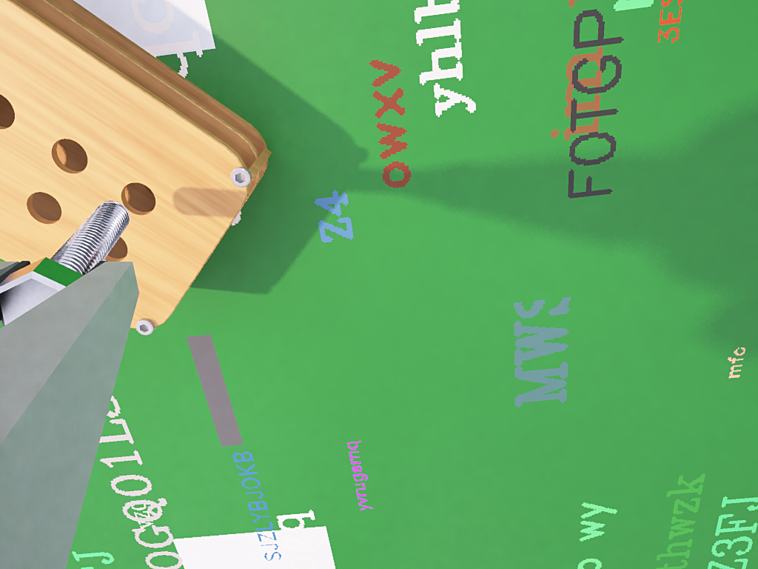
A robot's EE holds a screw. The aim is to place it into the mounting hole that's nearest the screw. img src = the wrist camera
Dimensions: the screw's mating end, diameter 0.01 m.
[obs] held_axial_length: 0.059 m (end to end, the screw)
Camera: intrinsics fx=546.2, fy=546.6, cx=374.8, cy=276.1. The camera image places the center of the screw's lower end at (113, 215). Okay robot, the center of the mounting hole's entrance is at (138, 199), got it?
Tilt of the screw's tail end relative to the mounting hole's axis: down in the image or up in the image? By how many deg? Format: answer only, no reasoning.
0°
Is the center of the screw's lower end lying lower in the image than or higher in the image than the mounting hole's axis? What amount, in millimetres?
0 mm
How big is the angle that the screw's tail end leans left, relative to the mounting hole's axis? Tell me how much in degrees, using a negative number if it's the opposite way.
-9
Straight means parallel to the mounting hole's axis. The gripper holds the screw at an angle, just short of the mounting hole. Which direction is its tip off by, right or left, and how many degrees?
Left, 9 degrees
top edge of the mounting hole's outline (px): (135, 182)
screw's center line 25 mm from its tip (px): (88, 247)
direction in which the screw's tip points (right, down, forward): [-0.15, -0.44, 0.88]
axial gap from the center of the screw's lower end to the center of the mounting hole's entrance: 17 mm
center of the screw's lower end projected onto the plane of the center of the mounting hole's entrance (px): (135, 197)
